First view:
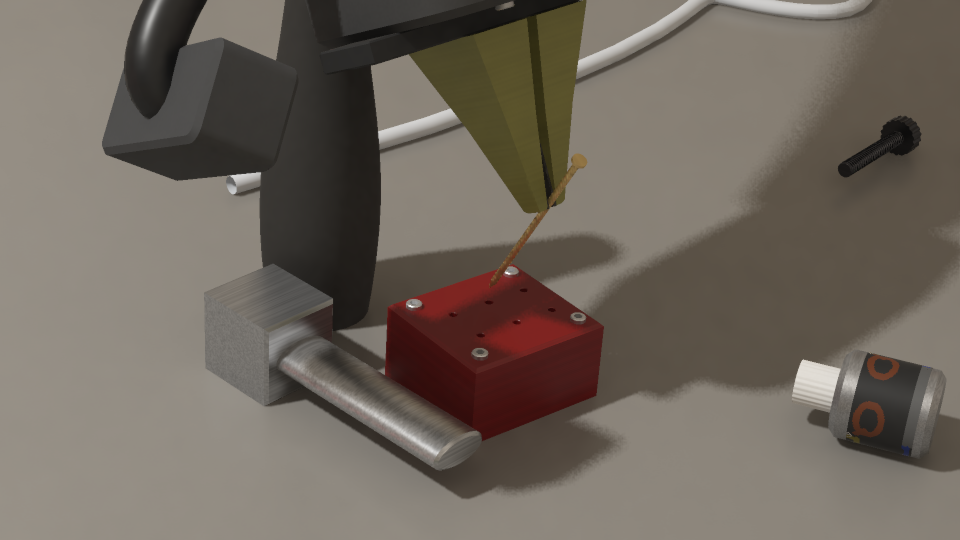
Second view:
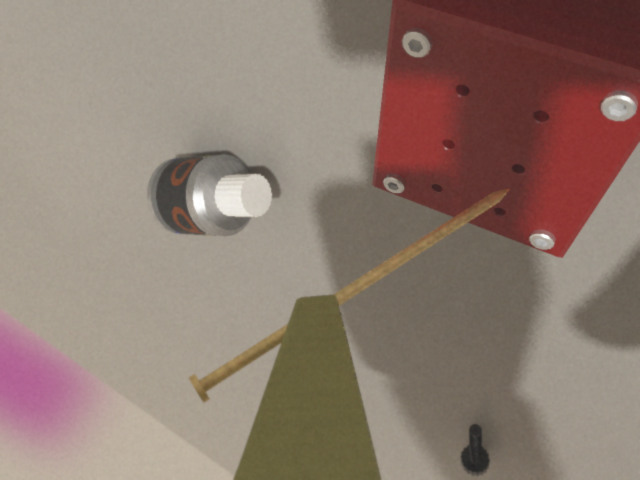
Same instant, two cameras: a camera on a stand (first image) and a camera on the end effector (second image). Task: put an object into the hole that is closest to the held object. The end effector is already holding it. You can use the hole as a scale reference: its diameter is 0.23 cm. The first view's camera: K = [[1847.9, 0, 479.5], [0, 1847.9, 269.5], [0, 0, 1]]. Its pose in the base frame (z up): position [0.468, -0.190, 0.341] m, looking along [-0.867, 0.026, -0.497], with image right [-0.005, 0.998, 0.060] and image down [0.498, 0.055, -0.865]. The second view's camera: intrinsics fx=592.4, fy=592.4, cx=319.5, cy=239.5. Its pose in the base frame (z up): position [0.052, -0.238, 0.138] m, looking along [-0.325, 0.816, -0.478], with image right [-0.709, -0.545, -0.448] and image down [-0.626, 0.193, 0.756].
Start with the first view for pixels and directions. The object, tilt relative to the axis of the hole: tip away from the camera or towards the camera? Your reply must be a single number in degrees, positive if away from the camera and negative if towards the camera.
21
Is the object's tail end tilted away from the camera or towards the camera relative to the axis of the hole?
Towards
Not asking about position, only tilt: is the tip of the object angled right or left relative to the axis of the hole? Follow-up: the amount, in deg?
Left, 21 deg
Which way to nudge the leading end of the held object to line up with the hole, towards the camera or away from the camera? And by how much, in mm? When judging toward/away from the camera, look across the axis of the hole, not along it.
0 mm
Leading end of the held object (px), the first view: (489, 287)
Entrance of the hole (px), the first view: (488, 302)
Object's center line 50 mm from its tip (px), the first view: (561, 186)
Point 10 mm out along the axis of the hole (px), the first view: (491, 272)
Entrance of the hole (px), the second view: (518, 169)
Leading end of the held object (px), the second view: (509, 188)
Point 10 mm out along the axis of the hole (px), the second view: (501, 210)
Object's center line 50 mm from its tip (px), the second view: (265, 345)
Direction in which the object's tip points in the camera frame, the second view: [0.83, -0.50, 0.26]
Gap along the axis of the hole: 5 mm
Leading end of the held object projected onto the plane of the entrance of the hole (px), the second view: (517, 168)
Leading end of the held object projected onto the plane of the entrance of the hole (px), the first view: (488, 302)
